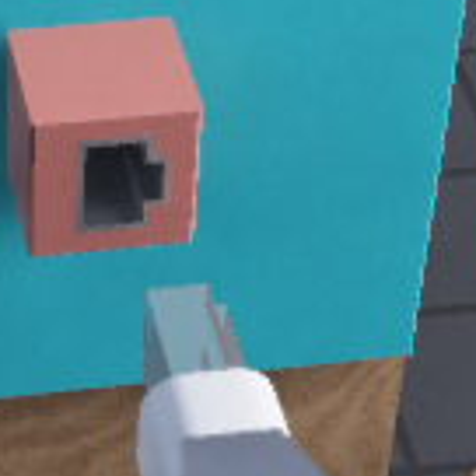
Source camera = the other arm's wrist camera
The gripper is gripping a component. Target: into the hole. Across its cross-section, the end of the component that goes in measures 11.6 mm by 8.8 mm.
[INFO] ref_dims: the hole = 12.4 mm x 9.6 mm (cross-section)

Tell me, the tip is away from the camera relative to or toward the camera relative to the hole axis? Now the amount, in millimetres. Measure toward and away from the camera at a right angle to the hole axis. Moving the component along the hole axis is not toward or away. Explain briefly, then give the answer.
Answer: Tip at (173,325), hole at (114,185)
Gap along the axis ≈ 32.0 mm
Pushed straight in, it lands at (117,143)
Its miss has a component of 39.6 px toward the camera
Scale that way ≈ 6.48 px/mm
Offset = 39.6 / 6.48 = 6.1 mm
Answer: Toward, 6.1 mm
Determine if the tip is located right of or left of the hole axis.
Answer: Right
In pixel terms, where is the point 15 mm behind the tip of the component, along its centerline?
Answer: (203,423)
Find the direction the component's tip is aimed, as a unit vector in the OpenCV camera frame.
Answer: [-0.15, -0.64, 0.75]
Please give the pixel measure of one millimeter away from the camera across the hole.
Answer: 6.4
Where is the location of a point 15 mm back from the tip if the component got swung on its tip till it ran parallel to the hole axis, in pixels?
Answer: (203,423)
